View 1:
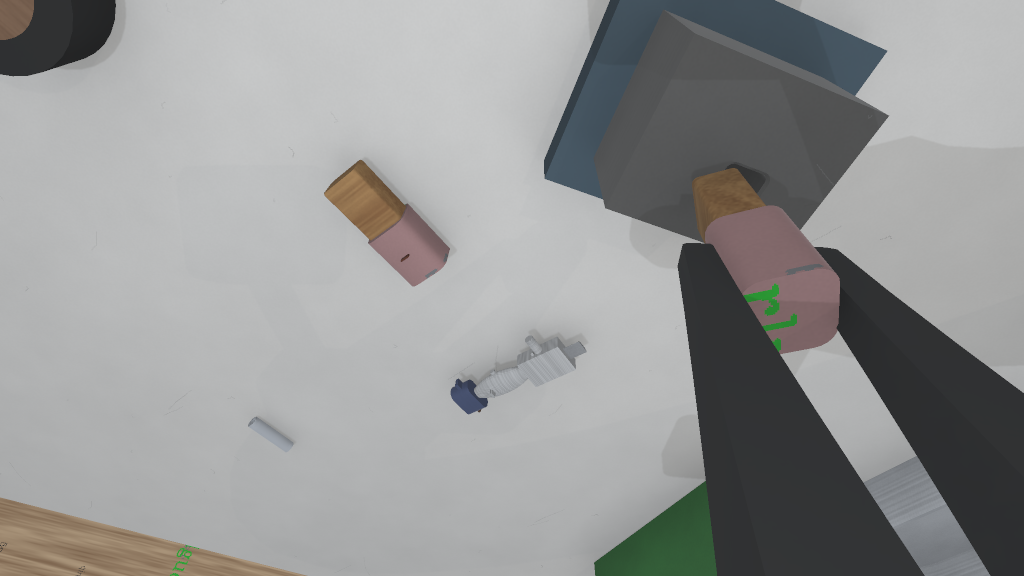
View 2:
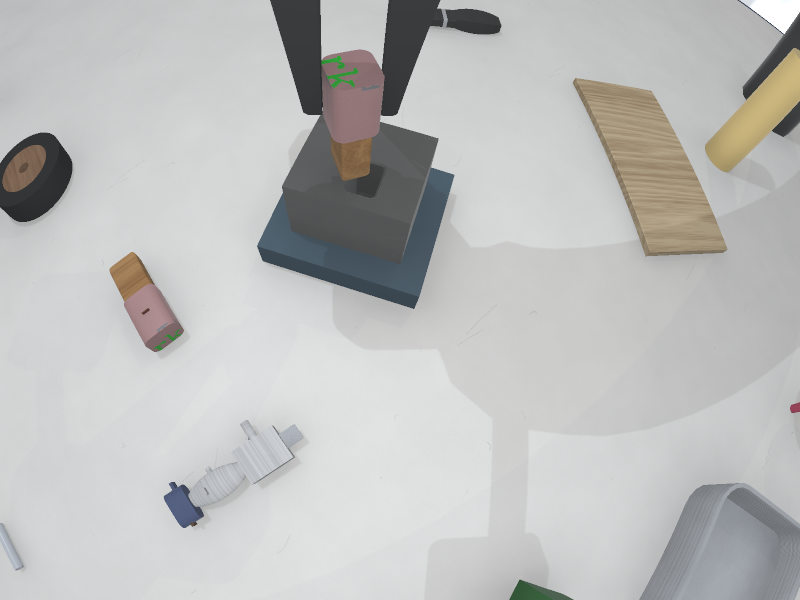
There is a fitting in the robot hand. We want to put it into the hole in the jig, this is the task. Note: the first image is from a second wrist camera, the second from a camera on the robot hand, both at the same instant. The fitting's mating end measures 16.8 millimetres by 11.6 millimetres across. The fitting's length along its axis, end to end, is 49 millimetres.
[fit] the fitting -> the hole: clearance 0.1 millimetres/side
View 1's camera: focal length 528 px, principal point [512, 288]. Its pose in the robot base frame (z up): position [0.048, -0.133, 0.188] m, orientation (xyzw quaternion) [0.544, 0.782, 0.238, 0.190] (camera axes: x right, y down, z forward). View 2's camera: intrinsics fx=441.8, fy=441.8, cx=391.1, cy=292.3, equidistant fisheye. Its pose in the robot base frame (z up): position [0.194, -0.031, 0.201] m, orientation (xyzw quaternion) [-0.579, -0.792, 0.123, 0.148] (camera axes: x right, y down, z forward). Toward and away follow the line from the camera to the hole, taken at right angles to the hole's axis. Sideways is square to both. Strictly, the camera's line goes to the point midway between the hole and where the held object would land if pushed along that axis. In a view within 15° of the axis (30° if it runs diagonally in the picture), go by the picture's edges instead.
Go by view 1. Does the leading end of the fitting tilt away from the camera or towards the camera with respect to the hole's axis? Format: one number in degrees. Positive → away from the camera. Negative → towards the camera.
0
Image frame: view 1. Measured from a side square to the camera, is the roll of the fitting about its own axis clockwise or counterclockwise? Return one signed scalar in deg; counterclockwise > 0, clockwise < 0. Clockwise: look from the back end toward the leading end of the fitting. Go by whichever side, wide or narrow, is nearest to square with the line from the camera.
-21
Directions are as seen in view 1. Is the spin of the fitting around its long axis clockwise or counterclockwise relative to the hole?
Counterclockwise
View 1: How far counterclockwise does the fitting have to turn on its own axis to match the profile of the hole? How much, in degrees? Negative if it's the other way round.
-37
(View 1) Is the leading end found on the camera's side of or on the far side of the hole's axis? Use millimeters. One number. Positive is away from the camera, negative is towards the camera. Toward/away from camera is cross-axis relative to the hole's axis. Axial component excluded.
-6.1
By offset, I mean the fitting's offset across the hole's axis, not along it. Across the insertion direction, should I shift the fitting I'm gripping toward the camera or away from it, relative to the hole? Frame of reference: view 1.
I should shift it away from the camera.
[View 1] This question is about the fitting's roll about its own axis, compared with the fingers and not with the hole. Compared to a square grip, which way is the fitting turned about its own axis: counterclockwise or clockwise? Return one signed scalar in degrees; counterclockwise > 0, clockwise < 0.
+19
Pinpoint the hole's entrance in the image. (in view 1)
[732, 197]
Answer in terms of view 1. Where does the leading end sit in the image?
[716, 200]
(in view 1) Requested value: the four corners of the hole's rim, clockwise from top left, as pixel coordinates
[730, 162], [769, 177], [733, 230], [696, 217]
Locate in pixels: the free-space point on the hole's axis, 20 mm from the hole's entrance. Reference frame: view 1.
[757, 234]
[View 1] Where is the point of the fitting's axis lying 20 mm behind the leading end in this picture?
[740, 238]
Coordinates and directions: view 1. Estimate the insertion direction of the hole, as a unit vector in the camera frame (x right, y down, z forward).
[0.04, -0.58, 0.81]
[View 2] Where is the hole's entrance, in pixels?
[365, 177]
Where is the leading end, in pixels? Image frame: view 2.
[350, 162]
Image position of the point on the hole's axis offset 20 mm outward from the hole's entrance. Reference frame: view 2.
[368, 146]
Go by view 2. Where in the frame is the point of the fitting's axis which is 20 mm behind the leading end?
[350, 129]
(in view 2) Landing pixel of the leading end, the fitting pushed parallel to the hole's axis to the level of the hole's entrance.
[349, 173]
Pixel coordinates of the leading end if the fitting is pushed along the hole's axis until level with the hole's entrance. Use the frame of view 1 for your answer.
[709, 189]
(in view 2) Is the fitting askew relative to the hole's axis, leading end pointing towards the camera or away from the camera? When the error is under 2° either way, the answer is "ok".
ok
